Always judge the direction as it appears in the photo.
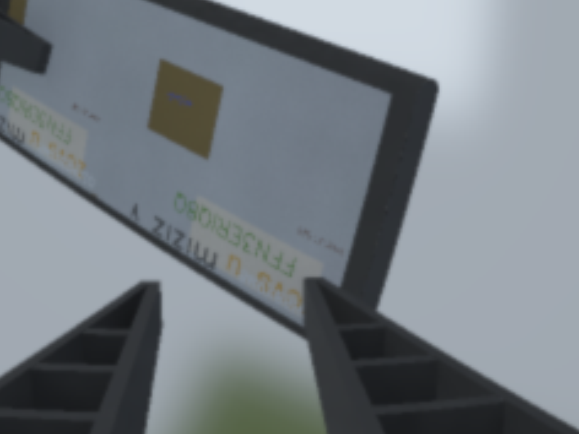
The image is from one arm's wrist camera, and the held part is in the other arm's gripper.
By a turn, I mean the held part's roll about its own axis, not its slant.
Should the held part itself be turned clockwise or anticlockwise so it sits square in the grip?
clockwise

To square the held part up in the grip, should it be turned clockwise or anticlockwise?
clockwise
